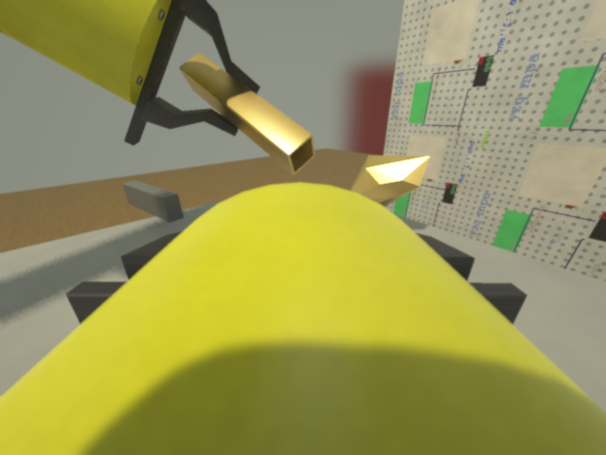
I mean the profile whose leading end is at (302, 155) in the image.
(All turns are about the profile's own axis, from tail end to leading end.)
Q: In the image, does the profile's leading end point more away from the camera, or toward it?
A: toward
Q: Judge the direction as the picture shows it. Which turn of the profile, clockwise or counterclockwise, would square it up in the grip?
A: counterclockwise
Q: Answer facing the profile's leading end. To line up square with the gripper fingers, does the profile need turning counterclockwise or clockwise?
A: counterclockwise
